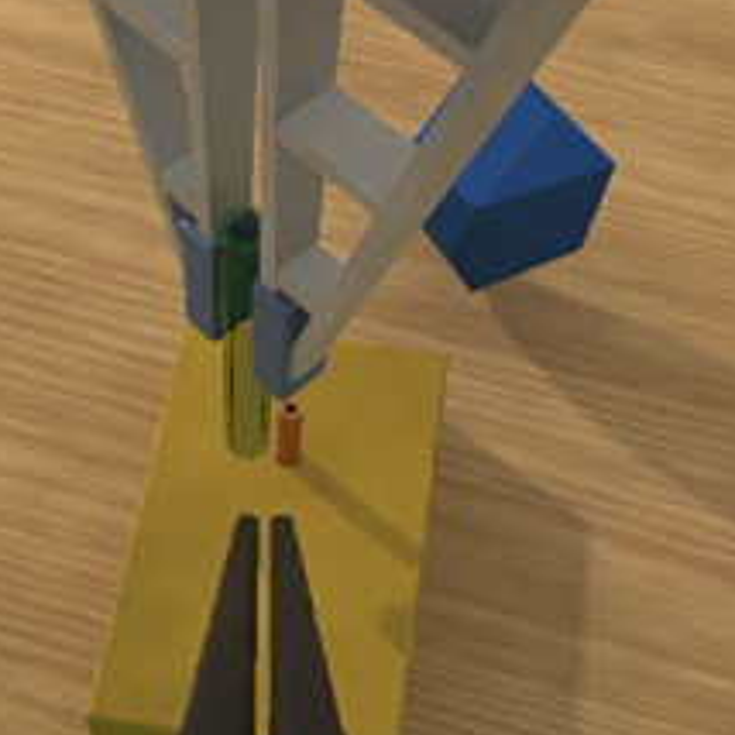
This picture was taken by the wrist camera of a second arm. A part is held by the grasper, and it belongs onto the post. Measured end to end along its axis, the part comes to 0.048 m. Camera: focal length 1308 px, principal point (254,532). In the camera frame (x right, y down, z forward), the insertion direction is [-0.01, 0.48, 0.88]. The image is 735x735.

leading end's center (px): (247,440)
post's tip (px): (290,408)
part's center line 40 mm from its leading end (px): (248,272)
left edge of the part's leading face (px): (224,440)
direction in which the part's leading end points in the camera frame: [-0.01, 0.48, 0.88]
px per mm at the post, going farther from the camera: 5.2
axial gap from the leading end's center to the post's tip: 2.5 mm
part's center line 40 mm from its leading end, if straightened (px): (248,272)
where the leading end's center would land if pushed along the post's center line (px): (247,449)

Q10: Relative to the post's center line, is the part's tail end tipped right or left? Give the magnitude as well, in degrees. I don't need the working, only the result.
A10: 0°

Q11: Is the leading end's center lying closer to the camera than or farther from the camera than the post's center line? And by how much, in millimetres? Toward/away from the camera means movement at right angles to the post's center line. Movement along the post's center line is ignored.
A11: closer, 7.9 mm

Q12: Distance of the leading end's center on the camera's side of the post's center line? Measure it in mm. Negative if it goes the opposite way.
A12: 7.9
